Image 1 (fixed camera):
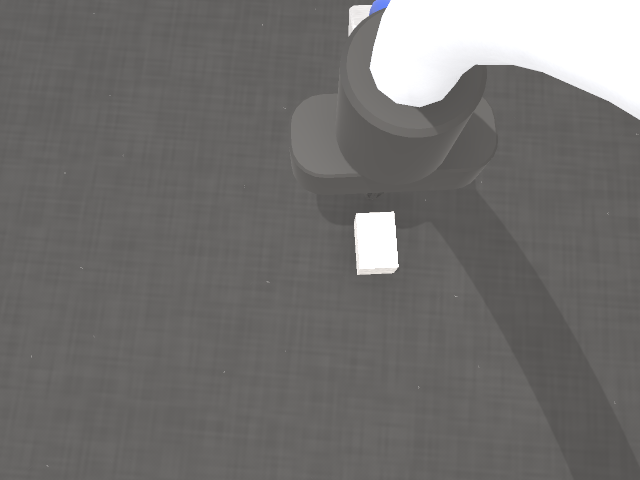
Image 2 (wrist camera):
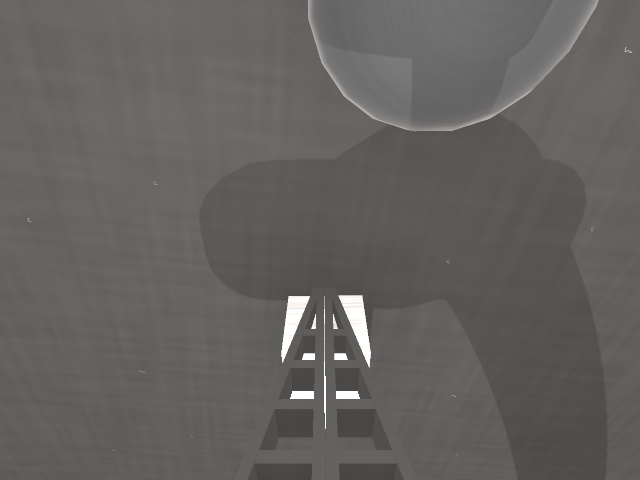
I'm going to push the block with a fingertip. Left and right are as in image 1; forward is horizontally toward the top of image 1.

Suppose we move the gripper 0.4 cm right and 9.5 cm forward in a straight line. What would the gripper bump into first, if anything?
The ball
